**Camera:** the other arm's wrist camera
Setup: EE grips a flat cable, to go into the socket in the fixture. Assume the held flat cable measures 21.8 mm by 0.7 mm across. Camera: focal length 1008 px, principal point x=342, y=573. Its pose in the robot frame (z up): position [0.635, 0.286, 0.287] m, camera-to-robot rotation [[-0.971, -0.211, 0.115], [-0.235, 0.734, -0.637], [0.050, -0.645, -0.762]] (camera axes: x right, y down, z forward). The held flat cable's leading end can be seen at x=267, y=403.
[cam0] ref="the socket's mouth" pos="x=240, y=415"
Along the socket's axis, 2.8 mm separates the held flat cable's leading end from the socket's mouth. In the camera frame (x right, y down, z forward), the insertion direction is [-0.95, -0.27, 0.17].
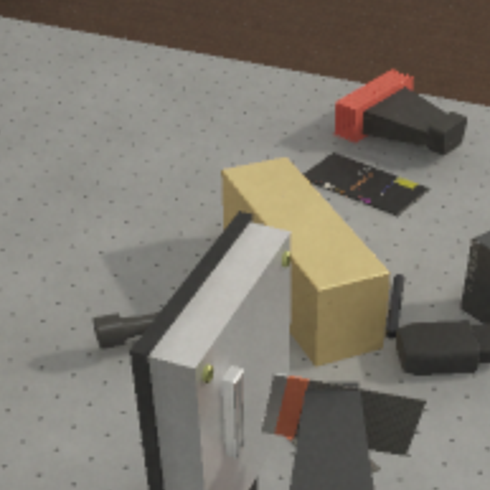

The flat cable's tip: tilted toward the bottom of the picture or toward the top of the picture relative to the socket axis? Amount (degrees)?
5° down

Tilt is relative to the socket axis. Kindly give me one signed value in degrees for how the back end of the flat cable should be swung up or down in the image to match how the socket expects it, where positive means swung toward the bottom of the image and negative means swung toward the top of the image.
+5°

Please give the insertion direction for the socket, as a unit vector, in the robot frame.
[1.00, -0.09, 0.00]

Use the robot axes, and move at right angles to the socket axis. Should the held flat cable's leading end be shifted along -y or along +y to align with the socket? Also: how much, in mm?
12.9 mm +y

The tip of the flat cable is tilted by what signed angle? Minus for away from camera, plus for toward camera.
+21°

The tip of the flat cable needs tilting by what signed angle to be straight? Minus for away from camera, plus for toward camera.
-21°

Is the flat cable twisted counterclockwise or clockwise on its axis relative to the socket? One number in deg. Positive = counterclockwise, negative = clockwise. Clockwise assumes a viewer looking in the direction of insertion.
-3

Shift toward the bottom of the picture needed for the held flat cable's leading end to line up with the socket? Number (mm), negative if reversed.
+5.1

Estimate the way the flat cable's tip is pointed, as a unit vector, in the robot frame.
[0.95, 0.24, 0.18]

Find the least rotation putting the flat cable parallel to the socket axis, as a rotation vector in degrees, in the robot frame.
[1, 10, -19]

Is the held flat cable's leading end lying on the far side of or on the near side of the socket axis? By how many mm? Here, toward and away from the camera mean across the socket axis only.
Unclear from this view: probably between 10.0 mm to the far side and 20.0 mm to the far side. I'd look again from closer, or from another side.

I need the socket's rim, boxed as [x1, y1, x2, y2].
[238, 380, 242, 447]

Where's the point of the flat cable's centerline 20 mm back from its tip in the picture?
x=335, y=415

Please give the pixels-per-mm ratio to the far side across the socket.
1.1

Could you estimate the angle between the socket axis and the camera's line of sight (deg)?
72

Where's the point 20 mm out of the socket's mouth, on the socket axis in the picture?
x=308, y=433

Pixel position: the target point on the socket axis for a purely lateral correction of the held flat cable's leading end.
x=250, y=417

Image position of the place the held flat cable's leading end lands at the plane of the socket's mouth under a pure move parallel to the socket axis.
x=258, y=400

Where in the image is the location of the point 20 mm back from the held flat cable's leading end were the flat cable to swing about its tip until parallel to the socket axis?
x=332, y=420
